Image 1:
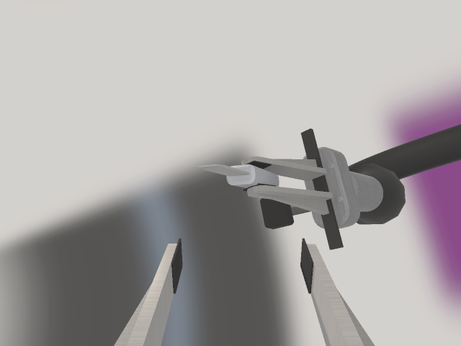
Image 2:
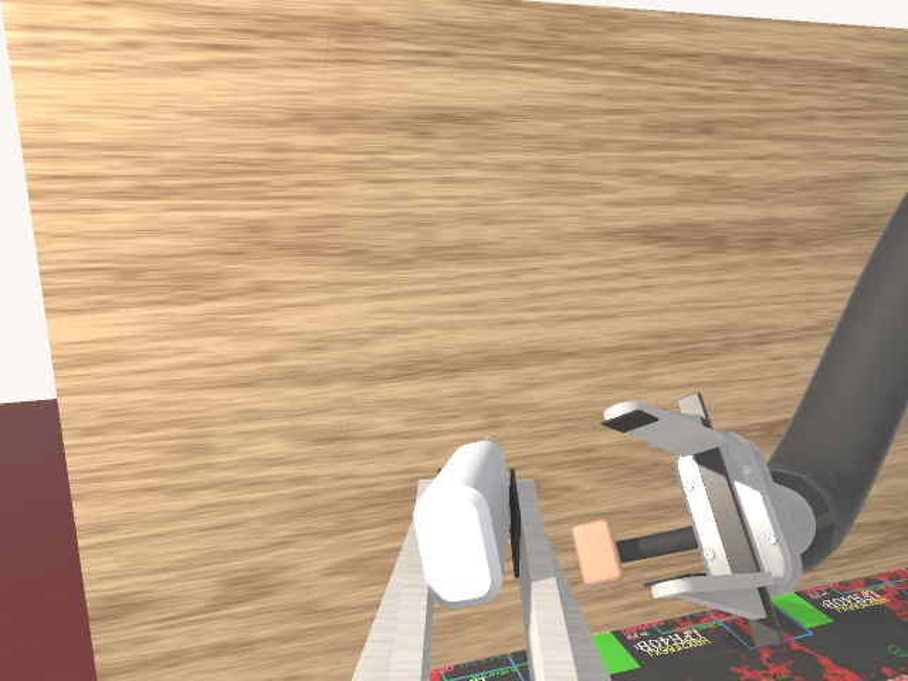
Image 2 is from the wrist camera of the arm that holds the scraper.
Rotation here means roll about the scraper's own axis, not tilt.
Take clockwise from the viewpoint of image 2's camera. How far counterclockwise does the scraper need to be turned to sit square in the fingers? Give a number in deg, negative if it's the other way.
-11.4
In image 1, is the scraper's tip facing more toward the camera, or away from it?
toward
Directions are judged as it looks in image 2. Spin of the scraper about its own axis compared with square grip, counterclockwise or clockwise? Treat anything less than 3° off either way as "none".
counterclockwise
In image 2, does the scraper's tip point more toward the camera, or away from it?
away
